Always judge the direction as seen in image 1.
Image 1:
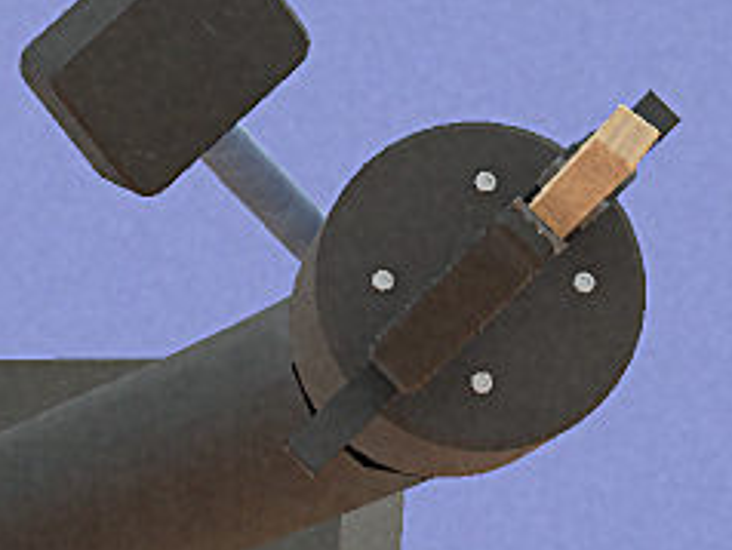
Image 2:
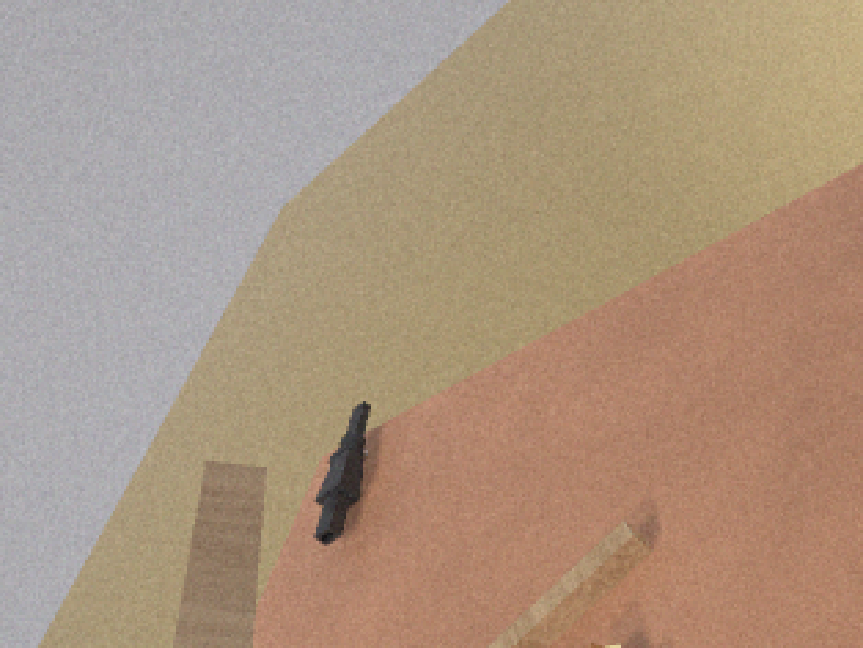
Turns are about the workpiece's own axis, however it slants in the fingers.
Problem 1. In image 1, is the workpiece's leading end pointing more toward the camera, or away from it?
toward
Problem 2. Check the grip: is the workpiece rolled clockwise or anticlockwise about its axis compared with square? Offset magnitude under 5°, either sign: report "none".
anticlockwise
